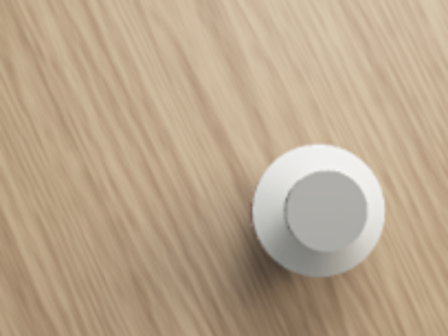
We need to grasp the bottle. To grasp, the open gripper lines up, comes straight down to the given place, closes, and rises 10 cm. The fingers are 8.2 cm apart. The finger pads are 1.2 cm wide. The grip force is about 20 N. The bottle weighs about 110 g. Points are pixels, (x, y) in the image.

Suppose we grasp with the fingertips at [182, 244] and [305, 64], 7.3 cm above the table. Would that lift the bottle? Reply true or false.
false
